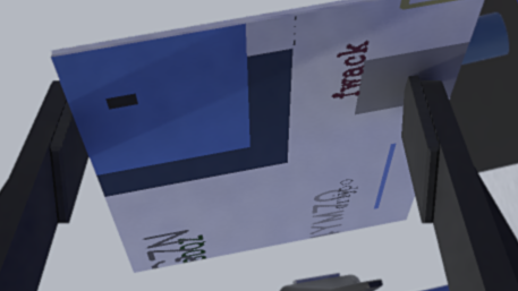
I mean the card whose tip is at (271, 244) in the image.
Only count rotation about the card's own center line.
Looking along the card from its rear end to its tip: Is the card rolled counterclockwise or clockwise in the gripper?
counterclockwise
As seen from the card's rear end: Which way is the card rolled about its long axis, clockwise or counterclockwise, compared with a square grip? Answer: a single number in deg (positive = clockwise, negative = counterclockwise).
-11
